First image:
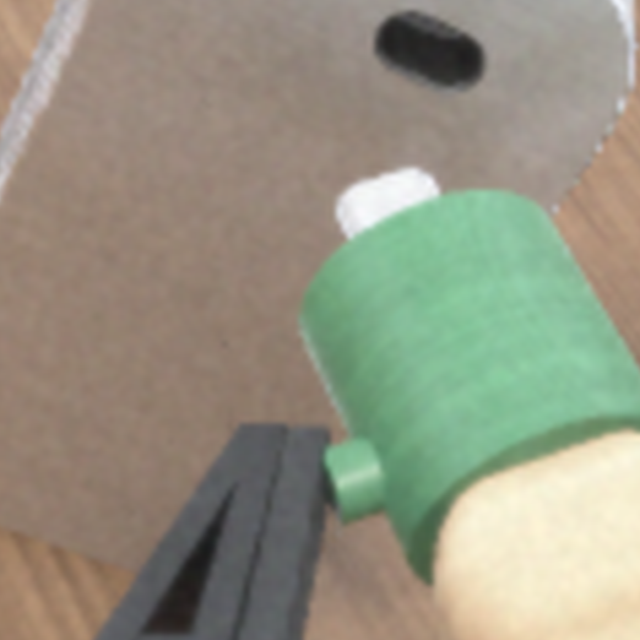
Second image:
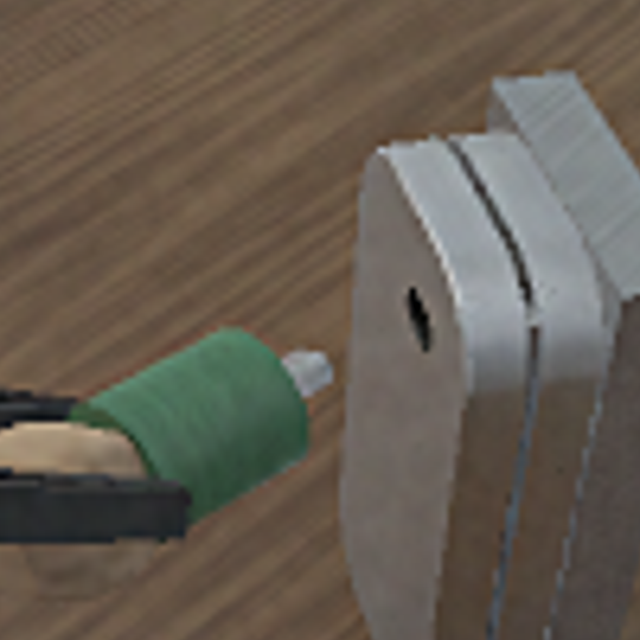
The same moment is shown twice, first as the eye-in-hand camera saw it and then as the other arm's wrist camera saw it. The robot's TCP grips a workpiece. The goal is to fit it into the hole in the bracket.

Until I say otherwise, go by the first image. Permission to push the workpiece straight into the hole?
Not yet. Swing the workpiece's rear end 24° left and 11° toward the camera, pivoting on its leading end. Roll it 30° clockwise, as seen from its rear end. Move the workpiece 3 mm right and 4 mm toward the camera. Then slide it straight in.

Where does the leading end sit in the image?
[383, 195]

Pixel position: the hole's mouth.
[430, 53]

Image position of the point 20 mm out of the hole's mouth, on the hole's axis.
[423, 230]

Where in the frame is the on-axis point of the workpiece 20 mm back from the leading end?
[507, 430]

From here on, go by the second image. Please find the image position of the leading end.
[313, 366]

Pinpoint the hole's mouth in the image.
[419, 319]

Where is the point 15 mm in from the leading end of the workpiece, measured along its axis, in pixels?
[202, 428]

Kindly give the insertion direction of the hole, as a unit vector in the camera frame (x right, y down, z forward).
[0.95, -0.18, 0.23]

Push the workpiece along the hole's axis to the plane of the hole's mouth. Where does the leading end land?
[413, 350]

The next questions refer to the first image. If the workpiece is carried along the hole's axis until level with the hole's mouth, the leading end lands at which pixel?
[389, 102]
